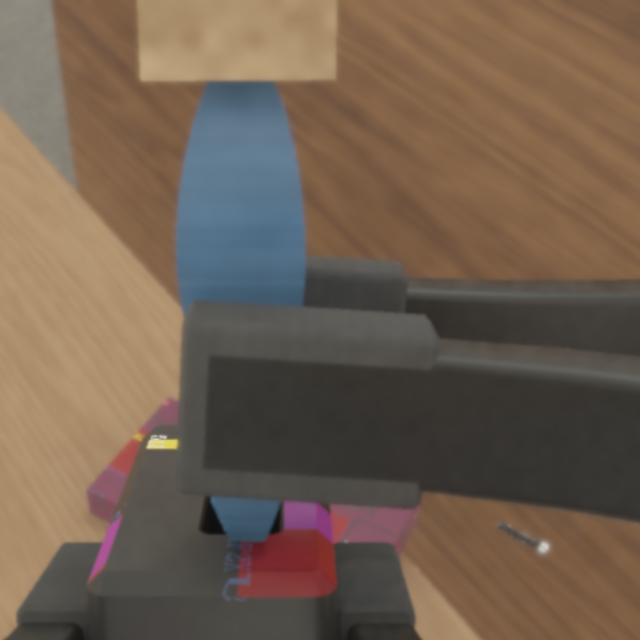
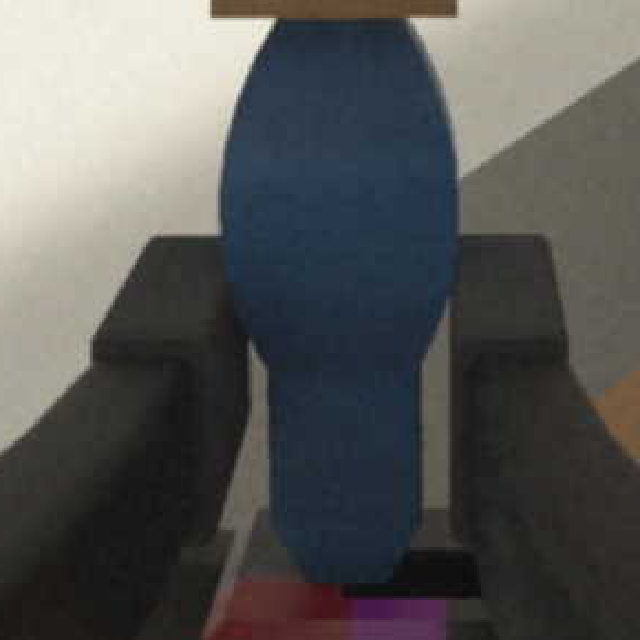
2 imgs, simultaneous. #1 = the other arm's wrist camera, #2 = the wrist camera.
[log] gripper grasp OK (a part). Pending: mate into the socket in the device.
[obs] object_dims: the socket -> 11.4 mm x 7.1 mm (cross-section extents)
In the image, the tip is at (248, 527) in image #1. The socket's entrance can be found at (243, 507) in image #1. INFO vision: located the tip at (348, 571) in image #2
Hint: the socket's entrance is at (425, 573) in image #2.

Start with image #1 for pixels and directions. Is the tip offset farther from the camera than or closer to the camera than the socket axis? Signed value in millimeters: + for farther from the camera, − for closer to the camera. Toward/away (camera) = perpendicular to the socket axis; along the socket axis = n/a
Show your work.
Image #1: tip at (248, 527), socket at (243, 507)
Image #2: tip at (348, 571), socket at (425, 573)
Let g be the gap along the axis, d the offset away from image #1's camera, and s the offset to the right in image #1
s ≈ 0.5 mm
In image #1 it looks -1.8 mm out along the axis: 0.91 g + 0.41 d = -1.8
In image #2 it looks -5.3 mm across the axis (right is positive): 1.0 d + 0.03 s = -5.3
Solving: g = 0.4 mm, d = -5.3 mm
Answer: -5.3

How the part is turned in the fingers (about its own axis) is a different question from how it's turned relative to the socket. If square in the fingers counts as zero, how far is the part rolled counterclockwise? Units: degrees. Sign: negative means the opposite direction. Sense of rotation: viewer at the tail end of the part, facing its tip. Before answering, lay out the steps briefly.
Across its tip, its midline runs from (230, 527) to (266, 527)
Square in the fingers, that would run from (230, 527) to (266, 527)
So it's rolled about 0°
Answer: 0

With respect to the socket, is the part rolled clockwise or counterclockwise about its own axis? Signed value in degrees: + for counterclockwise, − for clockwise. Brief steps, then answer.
Across its tip, its midline runs from (230, 527) to (266, 527)
Matched to the socket, that would run from (230, 527) to (266, 527)
So it's rolled about 0°
Answer: 0

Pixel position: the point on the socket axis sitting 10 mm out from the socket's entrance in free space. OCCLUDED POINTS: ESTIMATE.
(241, 407)

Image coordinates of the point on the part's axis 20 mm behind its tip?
(245, 310)

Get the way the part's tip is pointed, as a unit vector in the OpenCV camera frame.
[0.01, 0.95, 0.30]

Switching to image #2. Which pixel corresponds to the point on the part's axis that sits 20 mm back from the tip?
(345, 287)

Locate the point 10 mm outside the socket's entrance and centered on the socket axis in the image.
(425, 433)

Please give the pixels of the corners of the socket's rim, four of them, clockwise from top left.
(346, 550), (506, 550), (510, 596), (339, 596)

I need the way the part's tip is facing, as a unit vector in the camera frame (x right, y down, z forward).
[0.00, 0.99, 0.12]

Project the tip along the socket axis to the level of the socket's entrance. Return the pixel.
(348, 577)

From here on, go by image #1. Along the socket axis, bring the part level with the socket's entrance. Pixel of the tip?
(248, 531)
